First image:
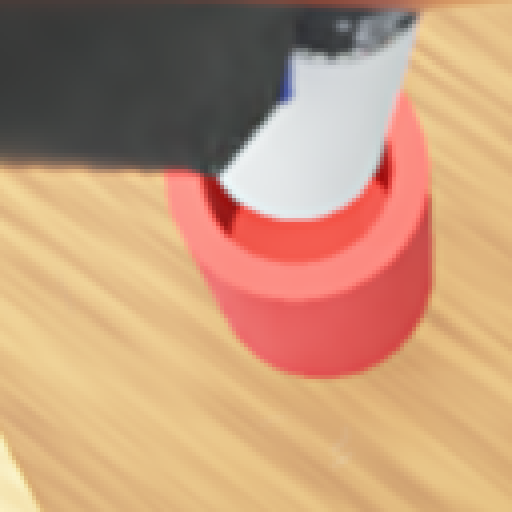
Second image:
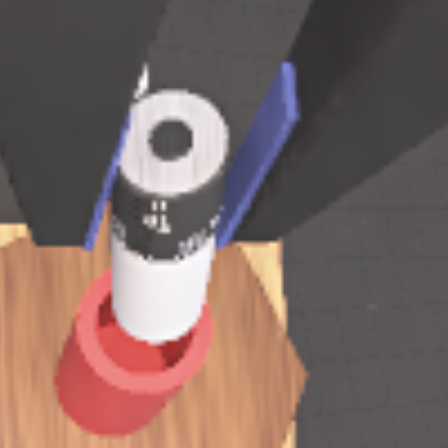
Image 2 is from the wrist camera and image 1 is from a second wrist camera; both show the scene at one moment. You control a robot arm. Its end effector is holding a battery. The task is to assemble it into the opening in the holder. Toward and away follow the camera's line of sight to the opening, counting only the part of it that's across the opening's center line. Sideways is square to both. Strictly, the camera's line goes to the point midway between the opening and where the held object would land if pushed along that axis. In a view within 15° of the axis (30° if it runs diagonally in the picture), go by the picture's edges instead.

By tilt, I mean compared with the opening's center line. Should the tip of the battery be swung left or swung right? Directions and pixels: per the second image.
It should be swung left.
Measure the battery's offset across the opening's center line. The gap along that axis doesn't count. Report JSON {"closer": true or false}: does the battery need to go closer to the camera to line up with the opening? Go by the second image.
{"closer": true}
